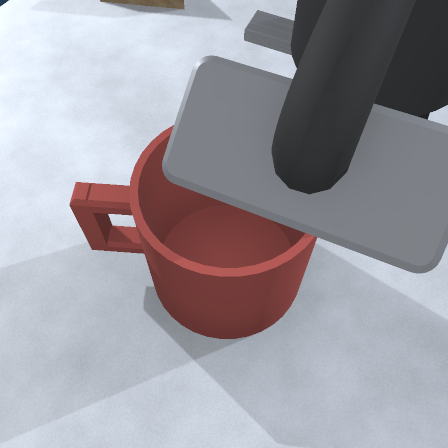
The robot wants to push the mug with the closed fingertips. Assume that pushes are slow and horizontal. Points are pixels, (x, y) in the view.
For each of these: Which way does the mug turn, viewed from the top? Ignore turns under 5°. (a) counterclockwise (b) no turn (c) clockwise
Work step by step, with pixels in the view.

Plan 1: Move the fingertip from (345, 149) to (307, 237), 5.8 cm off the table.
Center of mass: (215, 237)
Looking along the push, its line passes 4.2 cm left of the center of mass.
Pushing on the left turns it clockwise.
Answer: c
